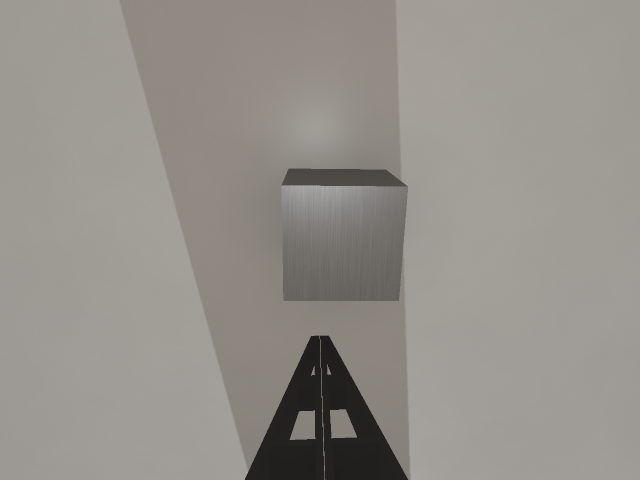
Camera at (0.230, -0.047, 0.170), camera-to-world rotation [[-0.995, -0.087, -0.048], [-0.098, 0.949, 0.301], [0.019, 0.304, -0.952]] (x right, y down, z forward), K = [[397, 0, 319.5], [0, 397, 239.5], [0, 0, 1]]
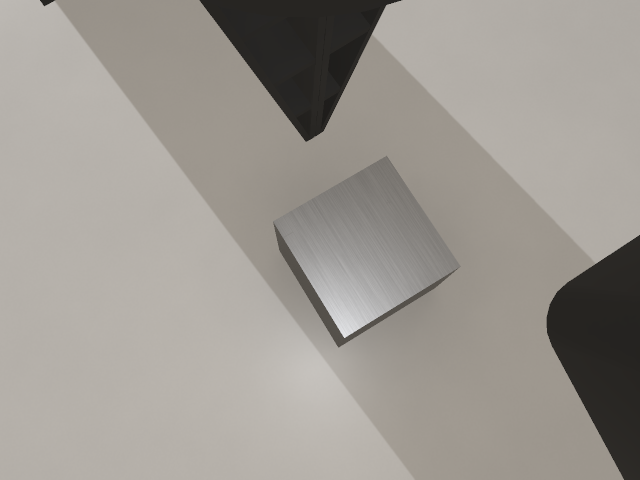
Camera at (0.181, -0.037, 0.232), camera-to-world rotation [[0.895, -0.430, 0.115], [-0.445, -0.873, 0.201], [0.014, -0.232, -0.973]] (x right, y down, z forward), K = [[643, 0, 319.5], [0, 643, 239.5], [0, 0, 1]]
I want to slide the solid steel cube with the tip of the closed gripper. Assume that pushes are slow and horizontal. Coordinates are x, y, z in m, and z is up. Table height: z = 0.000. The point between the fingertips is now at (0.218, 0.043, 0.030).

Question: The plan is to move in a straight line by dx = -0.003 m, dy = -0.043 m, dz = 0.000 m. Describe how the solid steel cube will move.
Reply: It slides along with almost no turn.
